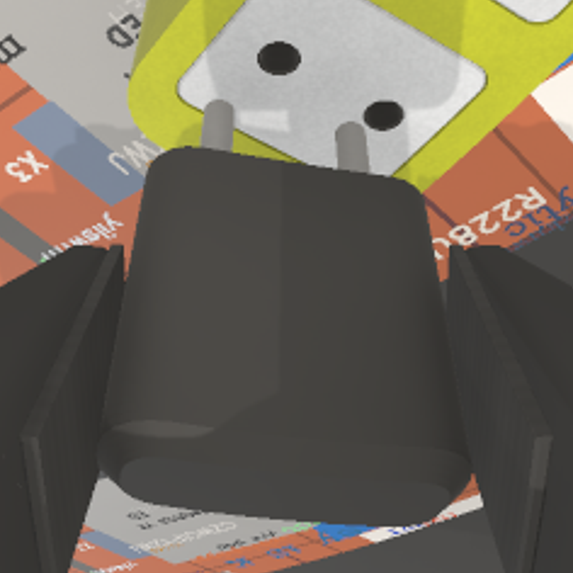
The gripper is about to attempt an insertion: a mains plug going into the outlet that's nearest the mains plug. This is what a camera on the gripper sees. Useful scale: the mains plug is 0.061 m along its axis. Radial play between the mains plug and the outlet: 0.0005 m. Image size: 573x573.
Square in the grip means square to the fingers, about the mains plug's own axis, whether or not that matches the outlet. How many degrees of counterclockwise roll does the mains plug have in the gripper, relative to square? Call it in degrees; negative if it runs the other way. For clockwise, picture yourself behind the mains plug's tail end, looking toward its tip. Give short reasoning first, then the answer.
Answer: Across its tip, its midline runs from (205, 107) to (364, 133)
Square in the fingers, that would run from (204, 120) to (366, 120)
So it's rolled about 12° clockwise
Answer: -12
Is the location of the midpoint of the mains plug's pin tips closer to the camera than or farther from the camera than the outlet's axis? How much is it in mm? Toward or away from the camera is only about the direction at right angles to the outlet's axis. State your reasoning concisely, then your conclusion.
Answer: Tip at (285, 121), outlet at (332, 88)
Gap along the axis ≈ 4.4 mm
Pushed straight in, it lands at (285, 101)
Its miss has a component of 11.5 px farther from the camera
Scale that way ≈ 5.19 px/mm
Offset = 11.5 / 5.19 = 2.2 mm
Answer: 2.2 mm farther
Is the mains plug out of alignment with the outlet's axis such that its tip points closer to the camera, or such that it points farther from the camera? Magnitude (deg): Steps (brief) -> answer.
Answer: Tip at (285, 121)
50 mm back along its center line: (286, 410)
If it were straight, that would be at (285, 431)
The difference has a component of 19.5 px closer to the camera
At about 4.56 px/mm, that's 19.5 / 4.56 = 4.3 mm
Its tail end leans asin(4.3 / 50) = 5° that way, so its tip points farther from the camera
Answer: 5° farther
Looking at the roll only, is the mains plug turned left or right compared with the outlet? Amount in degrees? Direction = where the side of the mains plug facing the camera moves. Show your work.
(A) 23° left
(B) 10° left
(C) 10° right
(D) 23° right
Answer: Across its tip, its midline runs from (205, 107) to (364, 133)
Matched to the outlet, that would run from (217, 82) to (350, 156)
So it's rolled about 23° left
Answer: A
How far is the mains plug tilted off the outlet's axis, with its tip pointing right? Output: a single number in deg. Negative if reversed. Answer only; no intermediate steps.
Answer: 0
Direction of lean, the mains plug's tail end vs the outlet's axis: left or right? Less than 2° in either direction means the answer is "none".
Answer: none
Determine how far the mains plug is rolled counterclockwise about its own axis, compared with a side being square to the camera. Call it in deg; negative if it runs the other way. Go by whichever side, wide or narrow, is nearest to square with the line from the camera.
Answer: -12
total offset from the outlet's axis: 7.3 mm
